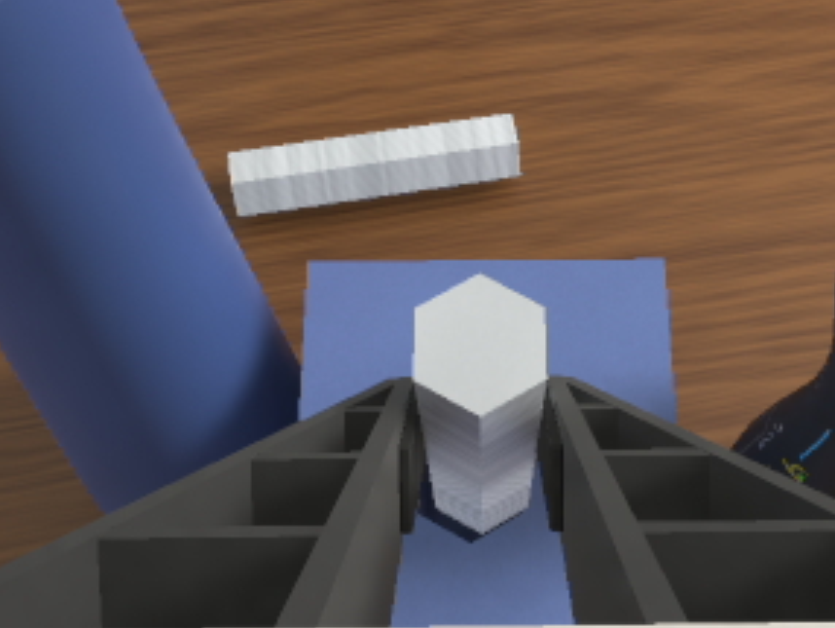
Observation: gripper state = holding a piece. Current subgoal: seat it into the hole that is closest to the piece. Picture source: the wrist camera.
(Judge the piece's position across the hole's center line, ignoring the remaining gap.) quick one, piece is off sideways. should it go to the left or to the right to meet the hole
to the left
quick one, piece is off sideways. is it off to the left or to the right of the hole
to the right
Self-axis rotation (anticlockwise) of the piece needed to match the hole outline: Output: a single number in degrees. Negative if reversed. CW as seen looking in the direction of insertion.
0
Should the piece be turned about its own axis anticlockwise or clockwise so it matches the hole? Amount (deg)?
0 degrees
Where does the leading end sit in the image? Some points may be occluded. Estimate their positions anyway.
[481, 481]
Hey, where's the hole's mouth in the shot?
[470, 483]
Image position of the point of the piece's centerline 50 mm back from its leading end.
[480, 377]
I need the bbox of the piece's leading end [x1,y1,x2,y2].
[436, 433, 527, 530]
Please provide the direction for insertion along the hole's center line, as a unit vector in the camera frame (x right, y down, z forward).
[-0.02, 0.39, 0.92]
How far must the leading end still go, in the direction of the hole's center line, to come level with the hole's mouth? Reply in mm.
Hard to tell when looking along the axis: probably 0 to 17 mm. A look from the side would settle it.
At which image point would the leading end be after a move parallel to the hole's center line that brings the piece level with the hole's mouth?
[481, 486]
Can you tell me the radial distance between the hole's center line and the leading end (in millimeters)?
2 mm
